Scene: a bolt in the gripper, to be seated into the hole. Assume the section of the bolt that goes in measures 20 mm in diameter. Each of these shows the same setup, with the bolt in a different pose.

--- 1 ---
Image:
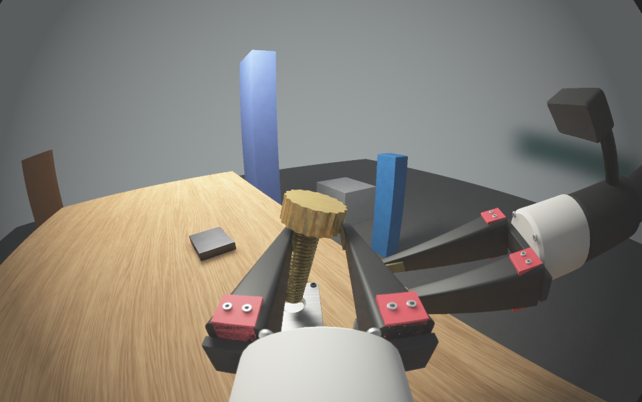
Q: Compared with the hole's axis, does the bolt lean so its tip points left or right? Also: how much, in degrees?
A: left, 15°
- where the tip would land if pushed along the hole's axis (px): [292, 305]

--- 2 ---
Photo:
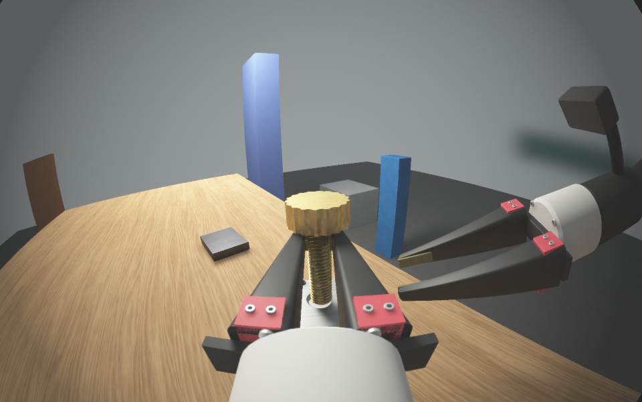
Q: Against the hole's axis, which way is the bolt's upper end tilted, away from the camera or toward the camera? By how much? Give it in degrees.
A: away, 1°
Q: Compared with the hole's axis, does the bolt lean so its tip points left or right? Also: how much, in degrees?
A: right, 1°
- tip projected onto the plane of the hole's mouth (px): [321, 301]

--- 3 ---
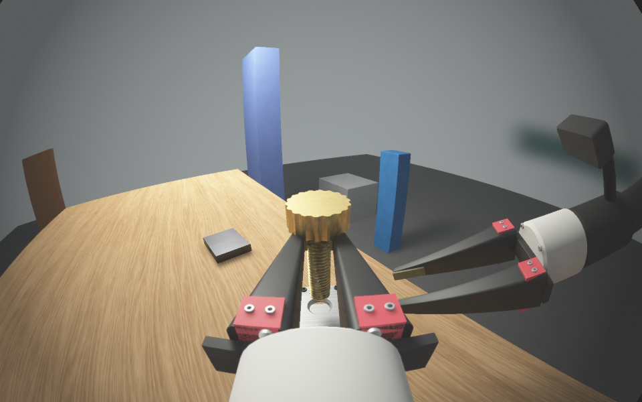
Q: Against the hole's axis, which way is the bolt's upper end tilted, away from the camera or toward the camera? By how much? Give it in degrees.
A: toward, 3°
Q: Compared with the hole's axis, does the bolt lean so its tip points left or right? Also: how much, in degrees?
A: 0°
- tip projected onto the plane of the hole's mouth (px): [320, 308]

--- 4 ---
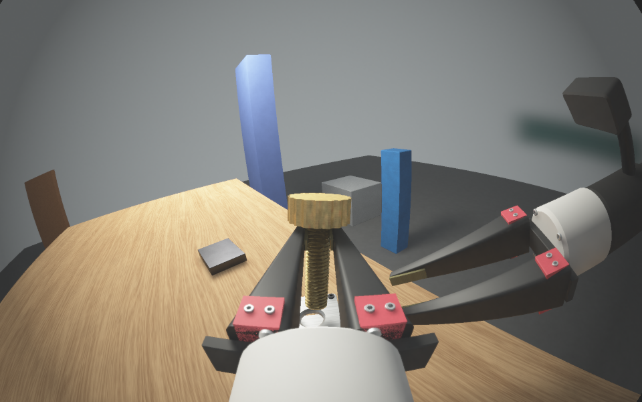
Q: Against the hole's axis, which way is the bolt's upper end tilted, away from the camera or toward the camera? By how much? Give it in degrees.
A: away, 10°
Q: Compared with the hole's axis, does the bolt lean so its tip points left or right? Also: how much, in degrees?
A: left, 8°
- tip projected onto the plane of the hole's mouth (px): [317, 316]

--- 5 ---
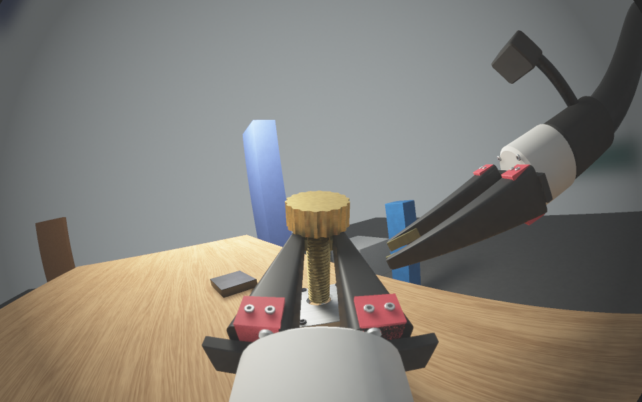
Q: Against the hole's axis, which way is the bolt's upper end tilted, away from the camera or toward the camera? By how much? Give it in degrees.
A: toward, 18°
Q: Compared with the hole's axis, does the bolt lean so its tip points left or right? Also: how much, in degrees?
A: left, 6°
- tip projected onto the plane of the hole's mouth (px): [319, 300]

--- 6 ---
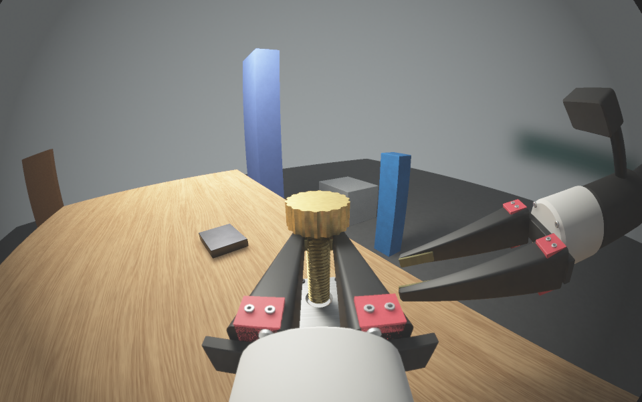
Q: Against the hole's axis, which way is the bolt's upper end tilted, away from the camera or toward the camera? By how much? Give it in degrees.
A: 0°
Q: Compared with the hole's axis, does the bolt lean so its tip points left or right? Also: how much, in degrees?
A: 0°
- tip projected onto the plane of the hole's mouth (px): [319, 297]

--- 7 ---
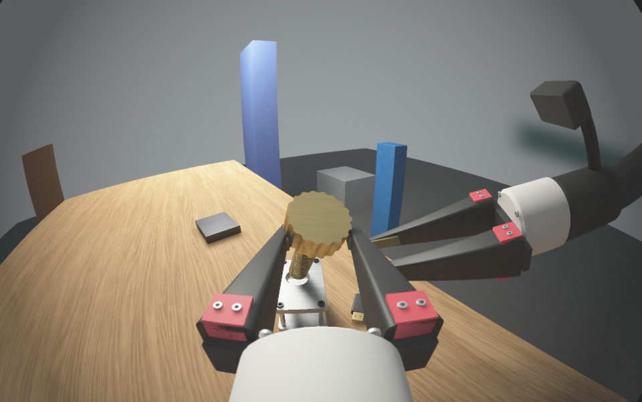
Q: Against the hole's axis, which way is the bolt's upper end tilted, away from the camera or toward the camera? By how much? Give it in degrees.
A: toward, 28°
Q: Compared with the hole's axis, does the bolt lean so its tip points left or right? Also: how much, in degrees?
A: left, 11°
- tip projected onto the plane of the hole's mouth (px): [298, 274]

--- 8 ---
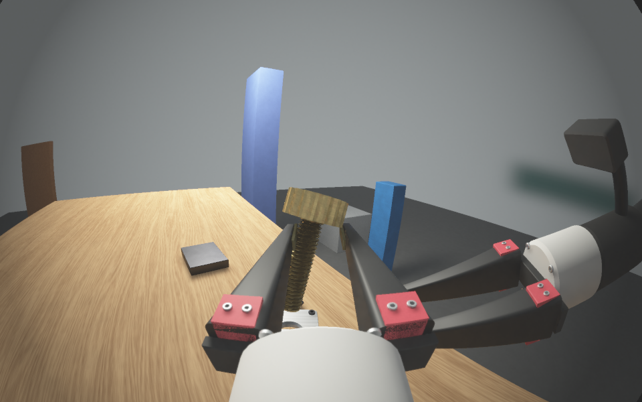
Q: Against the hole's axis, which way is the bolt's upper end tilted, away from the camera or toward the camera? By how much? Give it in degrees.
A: away, 14°
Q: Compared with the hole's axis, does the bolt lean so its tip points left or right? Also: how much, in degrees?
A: left, 13°
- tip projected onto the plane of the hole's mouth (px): [288, 329]
